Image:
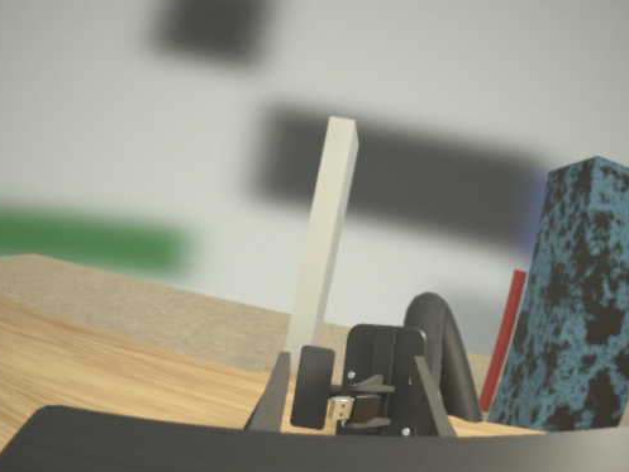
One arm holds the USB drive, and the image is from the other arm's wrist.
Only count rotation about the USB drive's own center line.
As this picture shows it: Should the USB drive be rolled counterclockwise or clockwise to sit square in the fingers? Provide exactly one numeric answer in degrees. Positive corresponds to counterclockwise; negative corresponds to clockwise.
+18
